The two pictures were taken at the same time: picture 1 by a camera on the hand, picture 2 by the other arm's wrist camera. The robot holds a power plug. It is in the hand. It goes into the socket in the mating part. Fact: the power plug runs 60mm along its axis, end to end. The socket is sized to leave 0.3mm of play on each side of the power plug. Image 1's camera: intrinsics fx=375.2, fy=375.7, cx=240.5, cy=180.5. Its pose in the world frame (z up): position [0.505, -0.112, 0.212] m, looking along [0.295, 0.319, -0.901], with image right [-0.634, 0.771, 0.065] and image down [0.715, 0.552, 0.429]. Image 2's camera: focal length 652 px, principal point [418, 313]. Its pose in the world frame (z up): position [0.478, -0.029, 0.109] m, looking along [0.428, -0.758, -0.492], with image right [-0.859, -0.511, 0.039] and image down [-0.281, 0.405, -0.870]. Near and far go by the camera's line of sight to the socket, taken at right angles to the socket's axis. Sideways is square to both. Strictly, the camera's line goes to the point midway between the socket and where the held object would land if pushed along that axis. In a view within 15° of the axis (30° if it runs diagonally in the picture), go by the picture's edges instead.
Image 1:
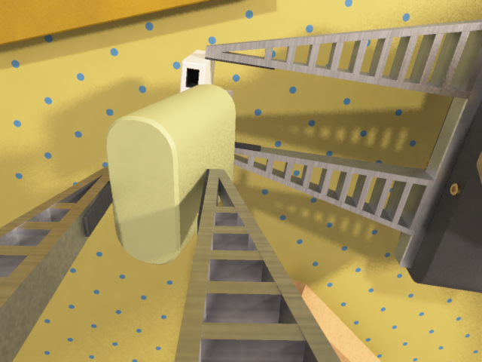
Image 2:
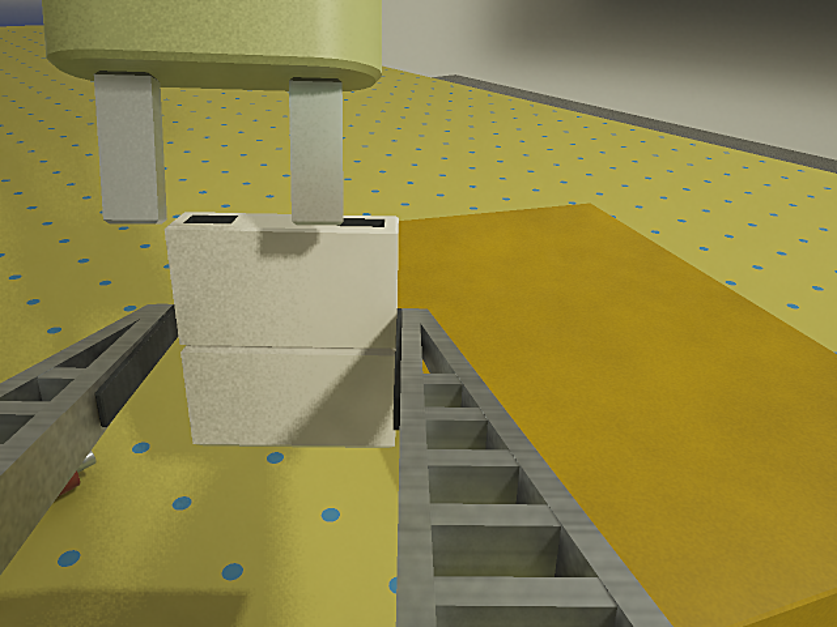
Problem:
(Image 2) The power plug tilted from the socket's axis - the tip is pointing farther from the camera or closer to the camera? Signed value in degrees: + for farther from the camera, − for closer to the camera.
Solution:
-14

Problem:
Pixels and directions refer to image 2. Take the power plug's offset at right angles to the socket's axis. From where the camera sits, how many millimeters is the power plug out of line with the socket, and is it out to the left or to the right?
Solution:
7.6 mm, to the left

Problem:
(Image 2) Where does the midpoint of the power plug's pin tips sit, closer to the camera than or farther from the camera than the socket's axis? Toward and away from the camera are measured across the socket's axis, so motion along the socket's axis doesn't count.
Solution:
closer

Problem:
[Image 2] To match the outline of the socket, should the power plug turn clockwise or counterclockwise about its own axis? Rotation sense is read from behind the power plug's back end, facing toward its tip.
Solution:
clockwise
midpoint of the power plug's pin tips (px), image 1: [226, 128]
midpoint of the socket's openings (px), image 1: [189, 108]
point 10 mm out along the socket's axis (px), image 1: [185, 115]
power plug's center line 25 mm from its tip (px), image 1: [201, 149]
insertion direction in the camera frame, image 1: [0.04, -0.43, 0.90]
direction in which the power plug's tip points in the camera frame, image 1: [0.29, -0.39, 0.88]
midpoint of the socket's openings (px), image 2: [286, 220]
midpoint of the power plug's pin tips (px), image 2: [228, 224]
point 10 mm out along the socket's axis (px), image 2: [282, 152]
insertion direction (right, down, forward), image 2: [-0.03, 0.92, 0.40]
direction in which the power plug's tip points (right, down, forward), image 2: [-0.01, 0.99, 0.16]
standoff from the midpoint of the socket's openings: 3.5 mm
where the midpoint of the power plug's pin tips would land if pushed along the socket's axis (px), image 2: [231, 250]
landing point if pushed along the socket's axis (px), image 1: [227, 125]
